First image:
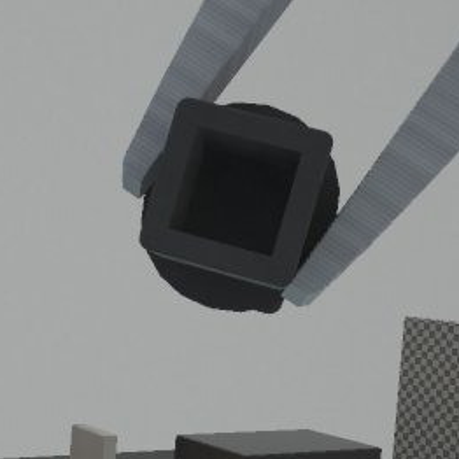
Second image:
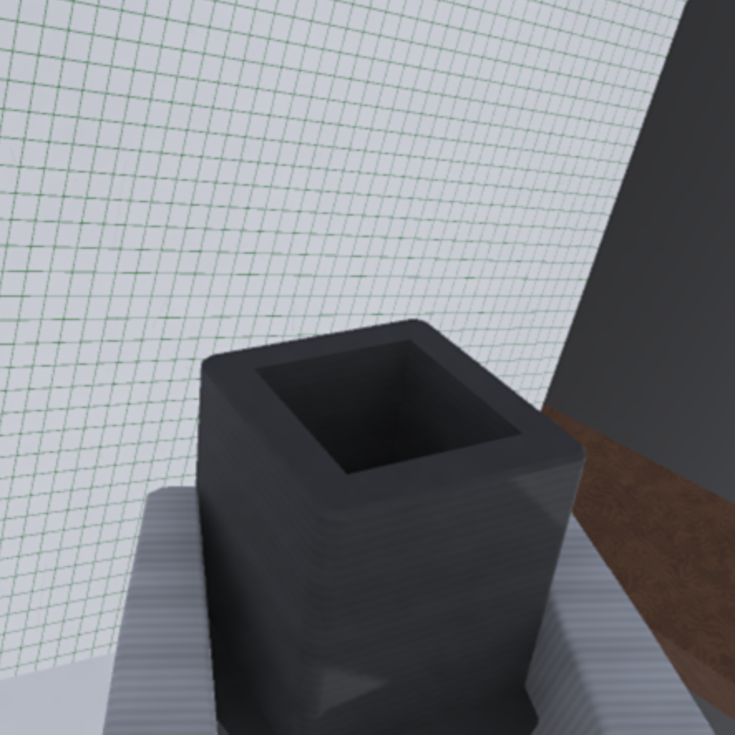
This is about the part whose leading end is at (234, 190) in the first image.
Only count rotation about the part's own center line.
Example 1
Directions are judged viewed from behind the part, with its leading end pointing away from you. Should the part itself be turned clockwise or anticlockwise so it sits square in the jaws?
anticlockwise
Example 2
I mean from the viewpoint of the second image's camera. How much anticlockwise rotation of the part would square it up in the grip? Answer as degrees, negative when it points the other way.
-19
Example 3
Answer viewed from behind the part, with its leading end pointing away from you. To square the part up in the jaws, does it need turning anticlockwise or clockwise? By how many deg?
19 deg anticlockwise
